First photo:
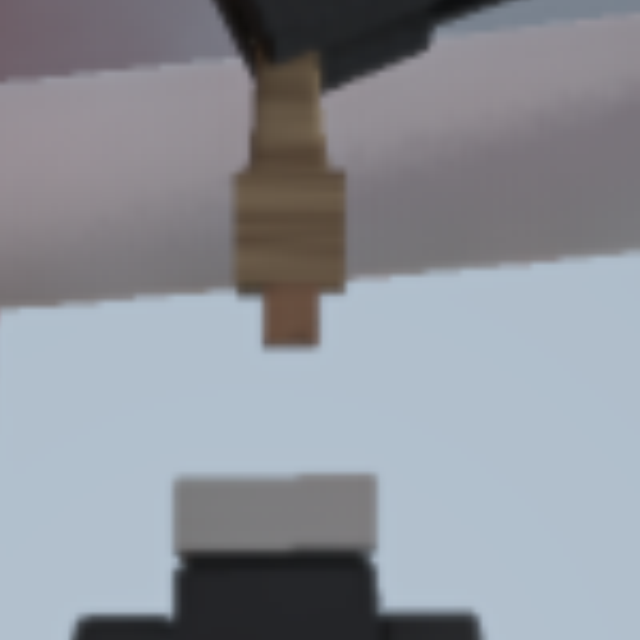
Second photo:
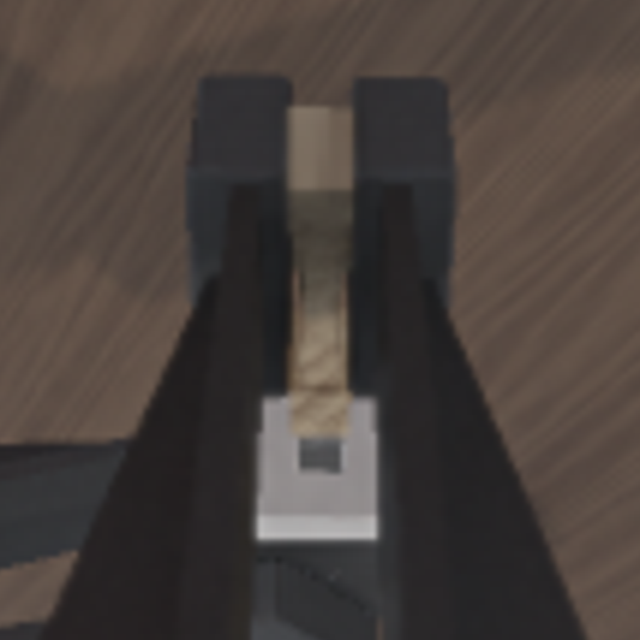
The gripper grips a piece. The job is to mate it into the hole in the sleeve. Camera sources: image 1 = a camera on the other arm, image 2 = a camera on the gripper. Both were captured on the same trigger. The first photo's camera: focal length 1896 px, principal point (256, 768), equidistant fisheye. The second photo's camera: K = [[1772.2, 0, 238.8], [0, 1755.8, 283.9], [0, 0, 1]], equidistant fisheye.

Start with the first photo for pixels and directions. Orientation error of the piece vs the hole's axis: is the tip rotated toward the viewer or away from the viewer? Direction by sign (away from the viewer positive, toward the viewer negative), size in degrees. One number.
0
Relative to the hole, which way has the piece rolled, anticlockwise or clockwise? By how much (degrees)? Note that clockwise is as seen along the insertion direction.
Unclear from this view: somewhere between 14 degrees clockwise and 20 degrees anticlockwise. A closer look or another angle would help.
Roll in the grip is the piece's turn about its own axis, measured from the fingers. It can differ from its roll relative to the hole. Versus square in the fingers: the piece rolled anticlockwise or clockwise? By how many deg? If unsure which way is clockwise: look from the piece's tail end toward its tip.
Can't tell exactly from this view: probably between 12 degrees clockwise and 22 degrees anticlockwise. I'd look again from closer, or from another side.
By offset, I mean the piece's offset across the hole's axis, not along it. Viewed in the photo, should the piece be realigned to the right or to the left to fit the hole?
Left
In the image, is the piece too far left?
No
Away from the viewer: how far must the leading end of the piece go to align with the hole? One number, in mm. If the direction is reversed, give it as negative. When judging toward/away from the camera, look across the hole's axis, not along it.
0.1
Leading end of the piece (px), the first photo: (291, 345)
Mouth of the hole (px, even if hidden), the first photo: (274, 486)
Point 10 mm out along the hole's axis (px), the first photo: (272, 369)
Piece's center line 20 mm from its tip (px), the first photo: (287, 121)
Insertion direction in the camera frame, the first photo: [0.01, 1.00, 0.04]
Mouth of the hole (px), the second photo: (320, 451)
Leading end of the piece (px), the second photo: (320, 417)
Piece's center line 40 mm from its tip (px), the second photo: (321, 212)
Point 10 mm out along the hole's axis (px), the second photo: (321, 412)
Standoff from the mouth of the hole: 12.1 mm
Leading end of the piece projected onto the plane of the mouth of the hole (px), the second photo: (319, 464)
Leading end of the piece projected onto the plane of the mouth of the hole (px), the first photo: (293, 485)
